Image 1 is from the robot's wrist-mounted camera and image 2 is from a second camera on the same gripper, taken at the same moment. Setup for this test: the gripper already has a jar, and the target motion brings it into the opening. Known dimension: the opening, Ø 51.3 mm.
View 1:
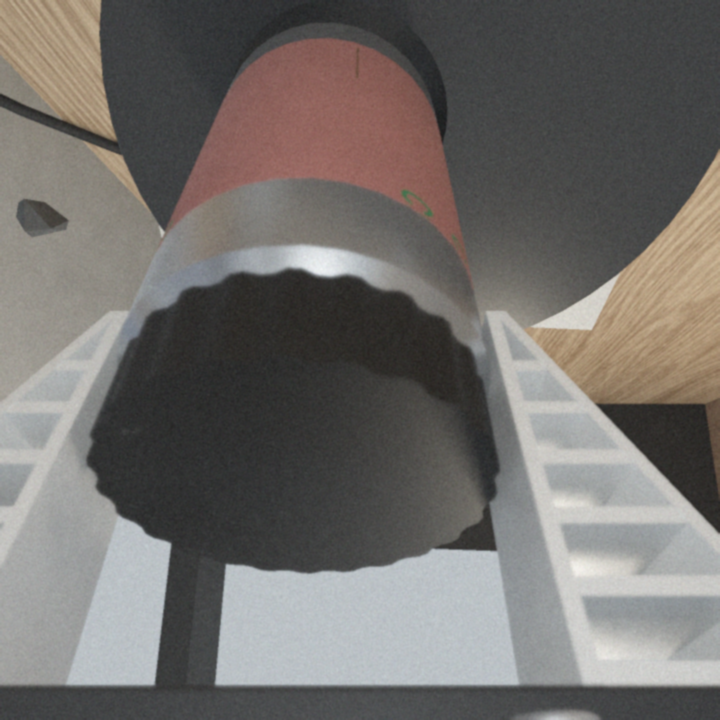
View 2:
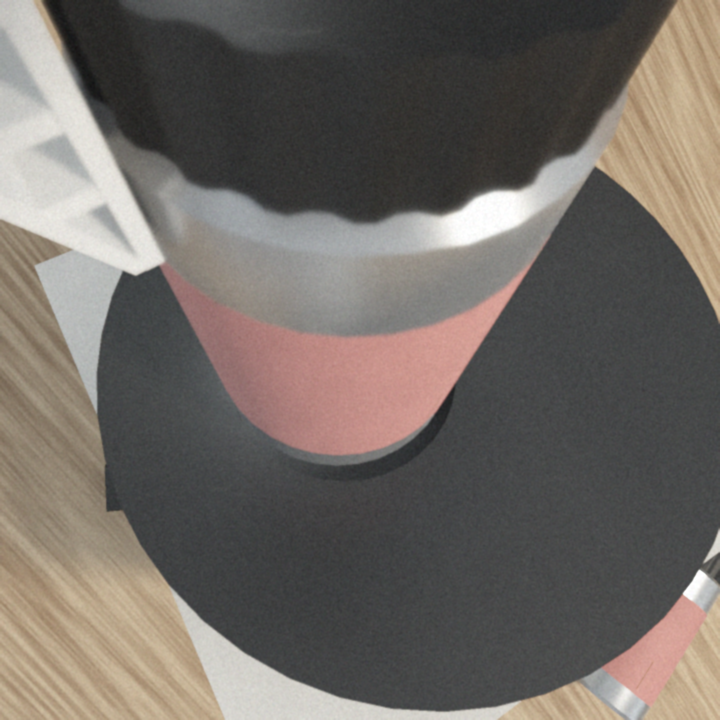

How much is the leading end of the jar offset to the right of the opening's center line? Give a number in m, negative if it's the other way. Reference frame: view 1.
-0.002

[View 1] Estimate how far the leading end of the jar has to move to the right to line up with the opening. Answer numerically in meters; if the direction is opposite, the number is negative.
0.002

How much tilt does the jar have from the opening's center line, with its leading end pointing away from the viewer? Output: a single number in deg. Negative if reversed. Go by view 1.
0.0

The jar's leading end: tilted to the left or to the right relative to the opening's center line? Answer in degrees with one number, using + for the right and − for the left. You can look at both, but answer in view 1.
0.1
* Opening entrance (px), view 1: (339, 123)
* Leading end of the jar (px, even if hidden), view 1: (331, 137)
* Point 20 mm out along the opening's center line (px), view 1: (336, 163)
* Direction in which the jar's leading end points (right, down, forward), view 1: [0.00, -0.72, 0.69]
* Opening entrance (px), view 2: (344, 367)
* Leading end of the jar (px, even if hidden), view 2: (338, 356)
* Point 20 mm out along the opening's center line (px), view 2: (347, 330)
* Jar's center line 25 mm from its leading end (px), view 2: (340, 300)
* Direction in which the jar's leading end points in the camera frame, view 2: [-0.06, 0.38, 0.92]
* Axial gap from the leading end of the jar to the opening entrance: 0.008 m
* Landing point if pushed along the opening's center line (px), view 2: (337, 369)
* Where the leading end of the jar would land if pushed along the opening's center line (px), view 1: (332, 122)

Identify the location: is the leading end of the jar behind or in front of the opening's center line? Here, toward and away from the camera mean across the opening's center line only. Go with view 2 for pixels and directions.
In front
